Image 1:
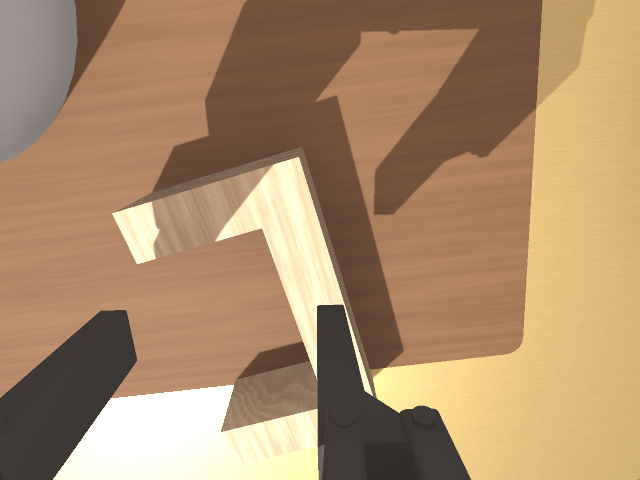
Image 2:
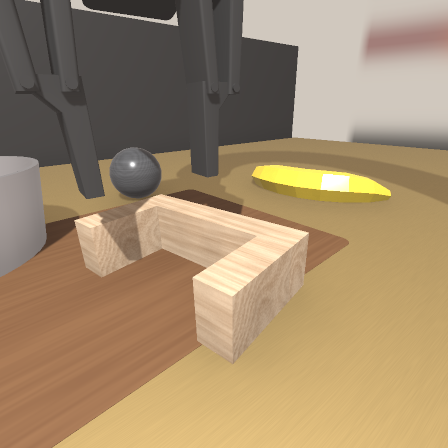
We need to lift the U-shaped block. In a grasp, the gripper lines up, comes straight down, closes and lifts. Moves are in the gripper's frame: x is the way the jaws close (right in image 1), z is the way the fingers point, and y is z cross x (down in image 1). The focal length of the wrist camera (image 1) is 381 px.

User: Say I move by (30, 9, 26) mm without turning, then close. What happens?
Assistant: It's held firmly, and lifts cleanly.
